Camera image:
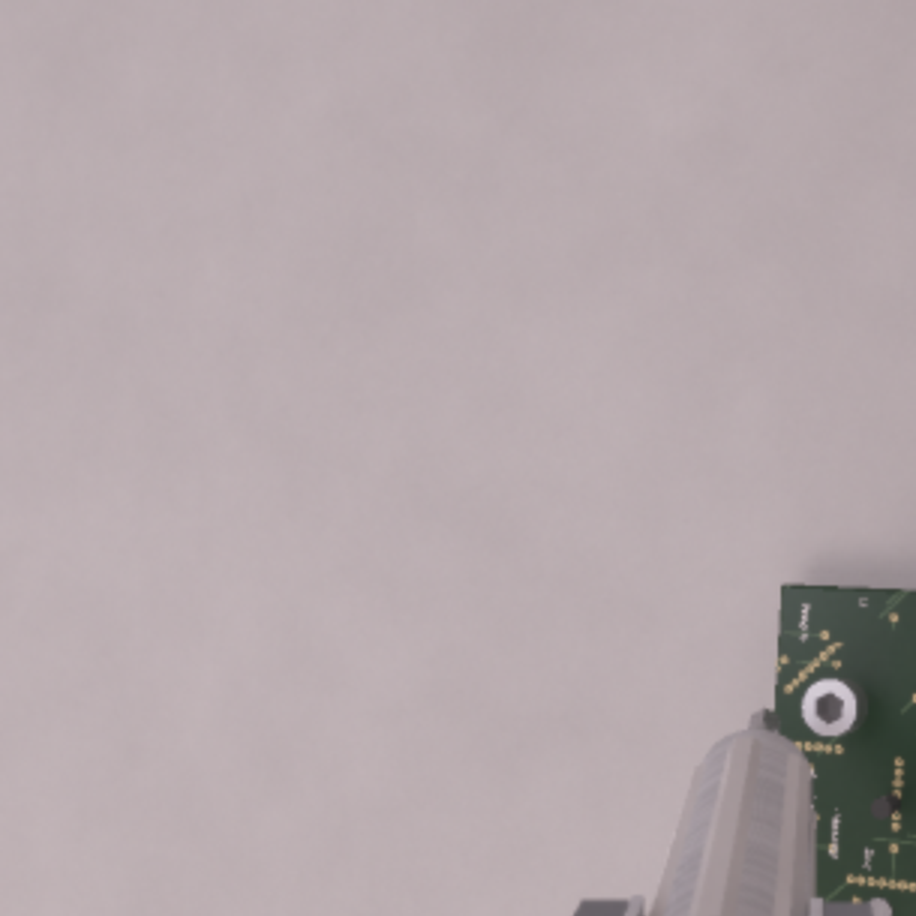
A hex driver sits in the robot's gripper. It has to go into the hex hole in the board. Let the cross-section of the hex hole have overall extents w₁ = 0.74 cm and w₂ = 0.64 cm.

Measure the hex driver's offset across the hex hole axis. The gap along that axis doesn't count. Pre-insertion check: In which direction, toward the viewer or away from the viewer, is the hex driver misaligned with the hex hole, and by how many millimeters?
Away from the viewer, 9.3 mm
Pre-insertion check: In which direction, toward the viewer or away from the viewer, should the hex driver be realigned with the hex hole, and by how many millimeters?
Toward the viewer, 9.3 mm
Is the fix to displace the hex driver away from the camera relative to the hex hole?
No
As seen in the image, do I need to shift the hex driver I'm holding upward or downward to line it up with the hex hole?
upward
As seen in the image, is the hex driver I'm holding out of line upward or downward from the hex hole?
downward
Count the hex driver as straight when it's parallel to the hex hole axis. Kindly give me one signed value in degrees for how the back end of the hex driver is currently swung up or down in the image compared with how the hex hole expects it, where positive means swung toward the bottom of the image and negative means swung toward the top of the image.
+18.2°
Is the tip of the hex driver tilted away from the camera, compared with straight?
Yes
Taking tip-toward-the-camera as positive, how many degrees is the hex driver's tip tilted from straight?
-16.1 degrees
